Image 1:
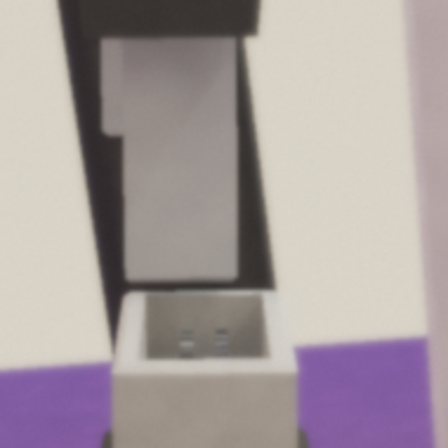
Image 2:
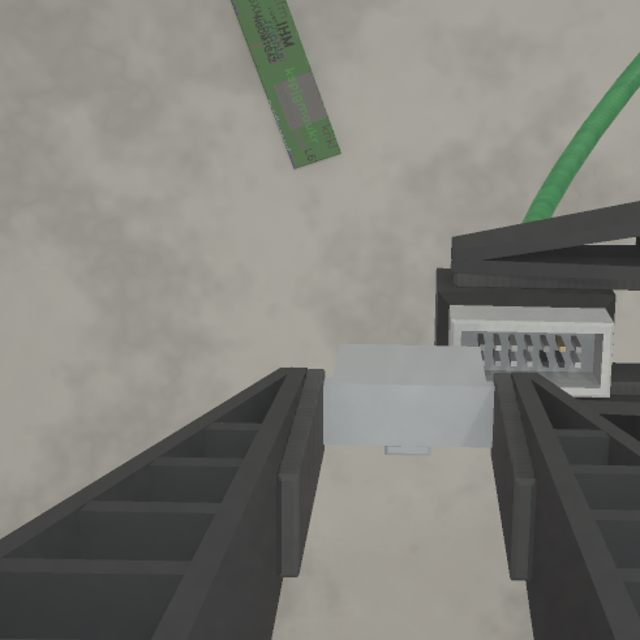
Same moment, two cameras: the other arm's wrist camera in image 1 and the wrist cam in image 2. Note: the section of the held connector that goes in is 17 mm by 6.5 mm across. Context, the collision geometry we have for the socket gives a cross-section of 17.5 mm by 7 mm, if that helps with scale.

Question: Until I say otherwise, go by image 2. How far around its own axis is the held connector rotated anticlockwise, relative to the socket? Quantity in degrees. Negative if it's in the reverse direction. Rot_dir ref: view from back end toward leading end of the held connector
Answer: 0.0

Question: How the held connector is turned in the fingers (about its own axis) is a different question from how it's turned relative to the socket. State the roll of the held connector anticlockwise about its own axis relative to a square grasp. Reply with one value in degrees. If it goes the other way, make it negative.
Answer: 0.0

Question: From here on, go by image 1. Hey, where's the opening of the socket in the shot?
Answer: [204, 325]

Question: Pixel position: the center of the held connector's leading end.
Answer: [182, 256]

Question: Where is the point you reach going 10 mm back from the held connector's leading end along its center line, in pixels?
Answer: [180, 95]

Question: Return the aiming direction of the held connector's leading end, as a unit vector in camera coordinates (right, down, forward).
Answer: [0.00, 0.97, 0.23]

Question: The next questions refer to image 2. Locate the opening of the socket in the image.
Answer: [531, 359]

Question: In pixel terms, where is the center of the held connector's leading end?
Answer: [409, 370]

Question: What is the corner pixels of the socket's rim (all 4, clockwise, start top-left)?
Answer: [461, 330], [603, 333], [600, 388], [459, 385]

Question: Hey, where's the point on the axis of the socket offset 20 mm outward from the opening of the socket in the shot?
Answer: [547, 411]

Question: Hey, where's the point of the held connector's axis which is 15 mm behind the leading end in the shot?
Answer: [408, 408]

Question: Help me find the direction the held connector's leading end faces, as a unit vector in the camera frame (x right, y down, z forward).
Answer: [-0.02, -0.23, 0.97]

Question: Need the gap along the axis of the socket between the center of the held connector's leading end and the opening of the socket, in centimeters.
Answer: 0.12 cm

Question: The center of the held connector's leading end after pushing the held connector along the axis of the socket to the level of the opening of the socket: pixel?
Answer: [409, 367]

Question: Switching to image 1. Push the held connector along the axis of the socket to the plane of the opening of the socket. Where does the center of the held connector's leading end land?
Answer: [182, 275]

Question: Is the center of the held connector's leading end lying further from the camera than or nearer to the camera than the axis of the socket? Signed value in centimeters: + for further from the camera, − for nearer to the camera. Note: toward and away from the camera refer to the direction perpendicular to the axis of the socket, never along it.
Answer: +1.50

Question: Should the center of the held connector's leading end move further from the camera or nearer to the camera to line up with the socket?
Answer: Nearer
